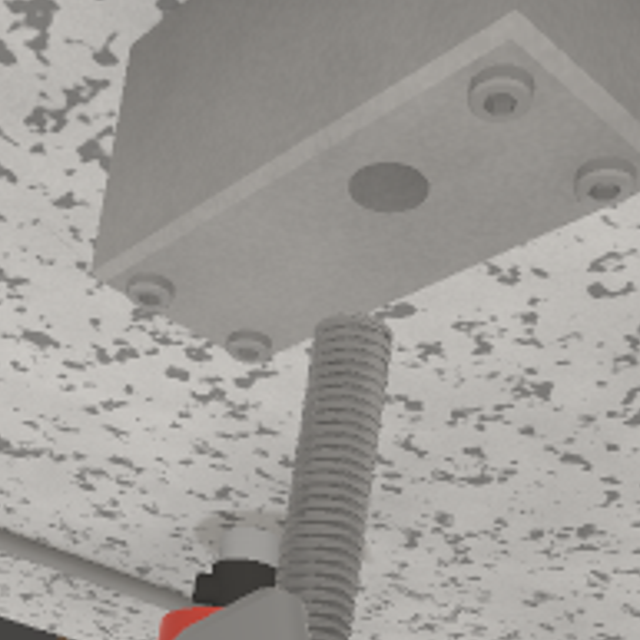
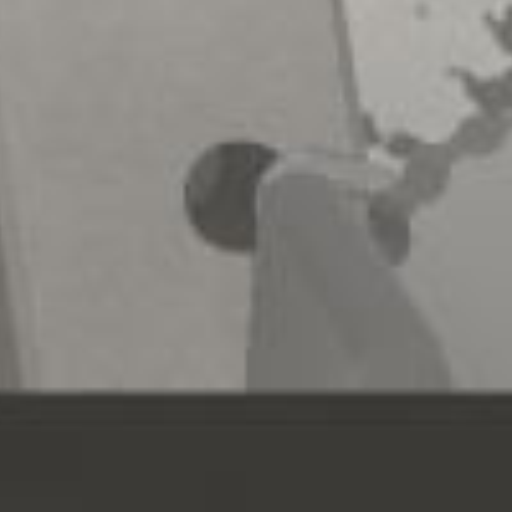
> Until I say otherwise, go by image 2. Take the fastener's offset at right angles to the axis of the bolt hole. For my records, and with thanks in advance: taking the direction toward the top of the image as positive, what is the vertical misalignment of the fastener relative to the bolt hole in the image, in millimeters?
+1.3 mm

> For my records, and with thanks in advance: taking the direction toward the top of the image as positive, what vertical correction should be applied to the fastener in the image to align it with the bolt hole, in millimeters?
-1.3 mm

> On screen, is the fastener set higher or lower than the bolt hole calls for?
higher

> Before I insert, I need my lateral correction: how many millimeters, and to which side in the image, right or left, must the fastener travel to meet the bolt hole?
1.1 mm, left

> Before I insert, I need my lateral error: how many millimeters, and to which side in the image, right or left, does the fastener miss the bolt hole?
1.1 mm, right

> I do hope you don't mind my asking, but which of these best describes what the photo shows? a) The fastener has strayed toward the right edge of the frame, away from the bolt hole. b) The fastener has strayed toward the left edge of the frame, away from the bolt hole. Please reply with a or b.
a

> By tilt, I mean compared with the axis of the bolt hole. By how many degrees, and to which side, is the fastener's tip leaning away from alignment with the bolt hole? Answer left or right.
3 degrees, left

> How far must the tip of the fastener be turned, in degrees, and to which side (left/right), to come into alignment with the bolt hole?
3 degrees, right

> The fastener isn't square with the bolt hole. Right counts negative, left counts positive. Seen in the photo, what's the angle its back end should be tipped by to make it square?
3°
